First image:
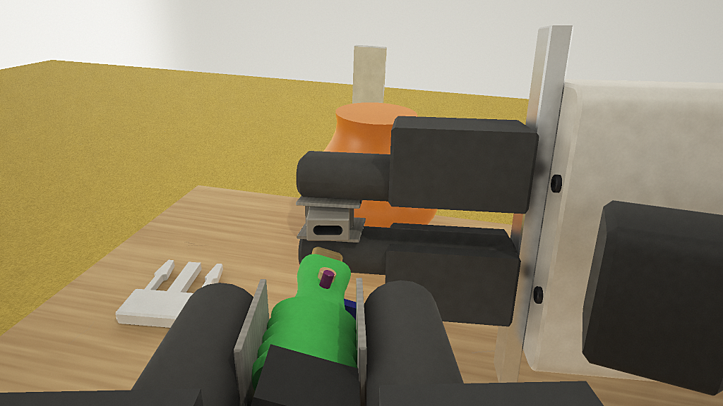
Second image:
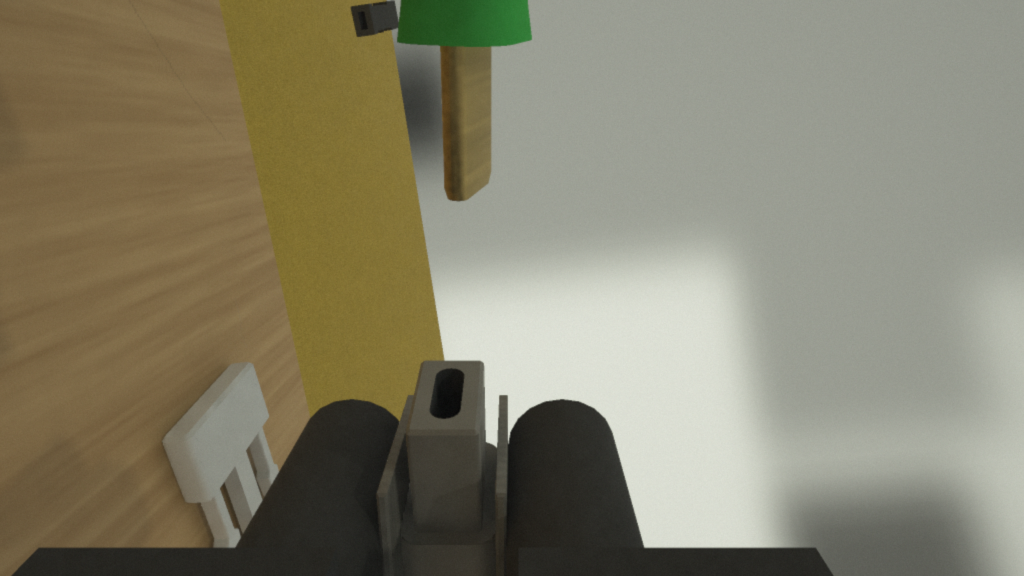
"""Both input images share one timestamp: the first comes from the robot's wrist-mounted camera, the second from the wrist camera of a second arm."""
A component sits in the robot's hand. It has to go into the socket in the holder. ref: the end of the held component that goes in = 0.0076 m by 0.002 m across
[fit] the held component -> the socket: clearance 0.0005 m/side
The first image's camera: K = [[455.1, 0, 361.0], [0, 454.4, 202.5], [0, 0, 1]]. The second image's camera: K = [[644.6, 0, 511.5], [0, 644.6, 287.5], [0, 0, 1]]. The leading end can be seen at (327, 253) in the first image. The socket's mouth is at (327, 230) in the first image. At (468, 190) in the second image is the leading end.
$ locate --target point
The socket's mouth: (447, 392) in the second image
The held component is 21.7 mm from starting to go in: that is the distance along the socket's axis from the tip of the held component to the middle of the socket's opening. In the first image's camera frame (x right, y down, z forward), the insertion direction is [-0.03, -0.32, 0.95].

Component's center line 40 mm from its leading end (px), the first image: (309, 354)
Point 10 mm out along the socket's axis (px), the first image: (326, 244)
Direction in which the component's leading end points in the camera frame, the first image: [0.00, -0.31, 0.95]
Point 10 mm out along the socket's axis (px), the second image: (442, 305)
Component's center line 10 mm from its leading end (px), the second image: (467, 67)
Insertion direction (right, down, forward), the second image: [0.00, 0.89, 0.45]
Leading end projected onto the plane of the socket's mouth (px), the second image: (475, 397)
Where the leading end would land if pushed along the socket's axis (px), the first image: (331, 221)
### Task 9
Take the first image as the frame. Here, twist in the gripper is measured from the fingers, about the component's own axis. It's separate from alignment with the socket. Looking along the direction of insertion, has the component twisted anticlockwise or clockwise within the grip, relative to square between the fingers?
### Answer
clockwise
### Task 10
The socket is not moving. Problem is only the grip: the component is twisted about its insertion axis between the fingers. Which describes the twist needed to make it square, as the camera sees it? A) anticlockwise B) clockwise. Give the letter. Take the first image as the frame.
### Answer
A
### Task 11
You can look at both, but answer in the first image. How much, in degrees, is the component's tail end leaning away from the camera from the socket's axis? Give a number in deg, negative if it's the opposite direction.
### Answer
-1
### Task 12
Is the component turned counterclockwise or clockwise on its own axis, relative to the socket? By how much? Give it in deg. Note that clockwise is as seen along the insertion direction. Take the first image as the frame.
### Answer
Clockwise, 17°
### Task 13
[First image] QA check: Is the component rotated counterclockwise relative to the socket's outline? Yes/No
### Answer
No
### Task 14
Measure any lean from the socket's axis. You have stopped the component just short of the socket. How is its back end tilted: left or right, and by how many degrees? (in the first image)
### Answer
Left, 2°
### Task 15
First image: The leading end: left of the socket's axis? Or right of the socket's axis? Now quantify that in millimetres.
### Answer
Right, 0.6 mm
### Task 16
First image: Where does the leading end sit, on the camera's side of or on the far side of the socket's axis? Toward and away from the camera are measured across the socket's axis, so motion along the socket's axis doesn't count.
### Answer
Camera's side
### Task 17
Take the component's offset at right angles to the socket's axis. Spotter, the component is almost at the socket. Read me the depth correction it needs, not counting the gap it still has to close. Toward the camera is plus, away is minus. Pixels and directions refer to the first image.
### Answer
-2.9 mm
